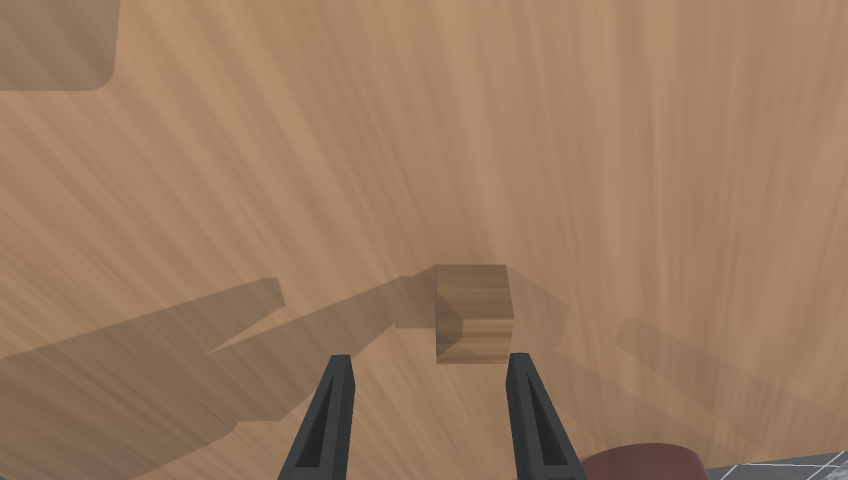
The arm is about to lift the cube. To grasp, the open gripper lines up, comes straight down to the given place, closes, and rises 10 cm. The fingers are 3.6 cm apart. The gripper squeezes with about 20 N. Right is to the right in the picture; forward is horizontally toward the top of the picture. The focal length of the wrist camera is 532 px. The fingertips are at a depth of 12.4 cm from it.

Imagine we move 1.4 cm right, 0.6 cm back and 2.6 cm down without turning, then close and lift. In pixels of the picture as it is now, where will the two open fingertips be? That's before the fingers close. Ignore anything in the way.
(416, 302) and (546, 300)

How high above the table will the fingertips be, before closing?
1.5 cm

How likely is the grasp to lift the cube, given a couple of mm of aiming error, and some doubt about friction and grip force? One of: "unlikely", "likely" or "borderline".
likely
